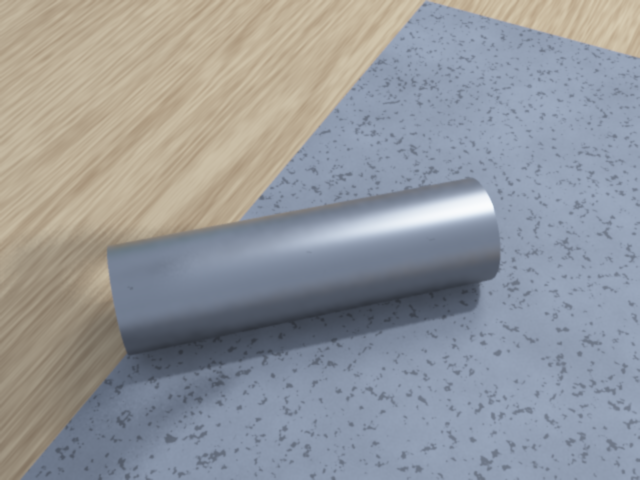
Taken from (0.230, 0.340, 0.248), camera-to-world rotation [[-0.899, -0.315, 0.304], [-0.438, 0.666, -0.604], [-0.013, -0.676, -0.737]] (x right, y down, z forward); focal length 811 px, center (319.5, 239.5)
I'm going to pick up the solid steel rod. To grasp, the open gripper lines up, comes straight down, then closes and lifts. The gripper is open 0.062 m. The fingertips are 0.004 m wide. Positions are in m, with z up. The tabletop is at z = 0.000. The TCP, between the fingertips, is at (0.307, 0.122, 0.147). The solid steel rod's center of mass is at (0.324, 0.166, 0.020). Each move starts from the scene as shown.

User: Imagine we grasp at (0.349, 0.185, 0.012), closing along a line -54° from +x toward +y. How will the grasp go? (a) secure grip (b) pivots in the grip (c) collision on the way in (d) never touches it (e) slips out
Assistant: b

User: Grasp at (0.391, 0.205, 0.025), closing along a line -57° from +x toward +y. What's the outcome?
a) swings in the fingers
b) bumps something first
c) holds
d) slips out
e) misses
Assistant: e

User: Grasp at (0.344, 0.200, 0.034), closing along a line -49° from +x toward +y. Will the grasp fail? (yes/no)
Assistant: yes

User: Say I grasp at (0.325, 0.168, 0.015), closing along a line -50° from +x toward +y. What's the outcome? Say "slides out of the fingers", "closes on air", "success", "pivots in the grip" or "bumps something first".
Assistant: success
